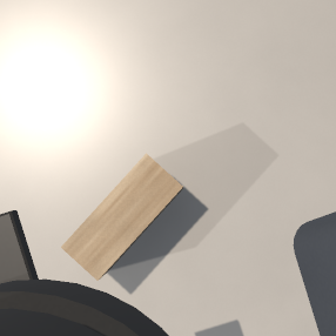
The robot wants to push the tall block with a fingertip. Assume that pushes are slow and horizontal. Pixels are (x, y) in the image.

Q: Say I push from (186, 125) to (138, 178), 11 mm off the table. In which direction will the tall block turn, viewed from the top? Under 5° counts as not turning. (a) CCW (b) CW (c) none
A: a
